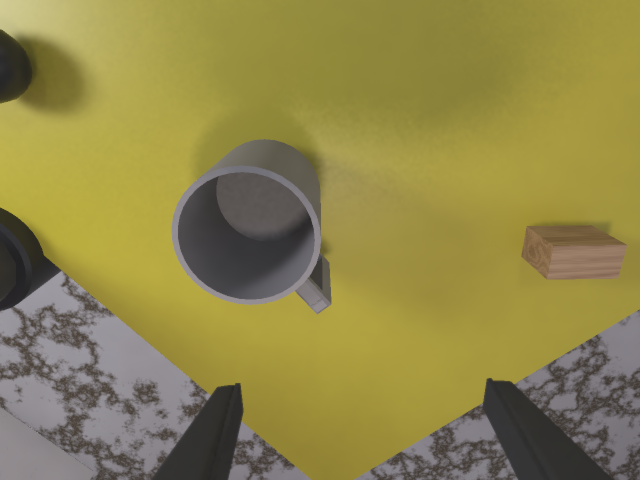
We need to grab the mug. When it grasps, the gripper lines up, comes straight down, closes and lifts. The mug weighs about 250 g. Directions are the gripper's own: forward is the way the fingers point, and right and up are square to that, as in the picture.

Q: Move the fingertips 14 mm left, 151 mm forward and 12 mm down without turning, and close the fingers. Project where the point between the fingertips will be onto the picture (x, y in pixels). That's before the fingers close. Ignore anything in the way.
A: [316, 236]

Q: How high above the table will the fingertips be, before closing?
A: 74 mm

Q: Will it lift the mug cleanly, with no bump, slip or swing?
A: Yes.

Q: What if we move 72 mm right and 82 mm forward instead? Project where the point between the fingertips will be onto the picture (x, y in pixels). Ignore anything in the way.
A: [503, 262]

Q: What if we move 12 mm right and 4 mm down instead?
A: [406, 406]

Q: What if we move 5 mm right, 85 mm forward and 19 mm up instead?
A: [356, 224]

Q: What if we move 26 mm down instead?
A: [361, 463]

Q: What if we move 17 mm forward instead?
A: [357, 354]

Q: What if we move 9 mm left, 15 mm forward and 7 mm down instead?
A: [328, 378]

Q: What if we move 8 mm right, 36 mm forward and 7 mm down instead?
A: [373, 337]

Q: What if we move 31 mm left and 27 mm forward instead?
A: [262, 338]
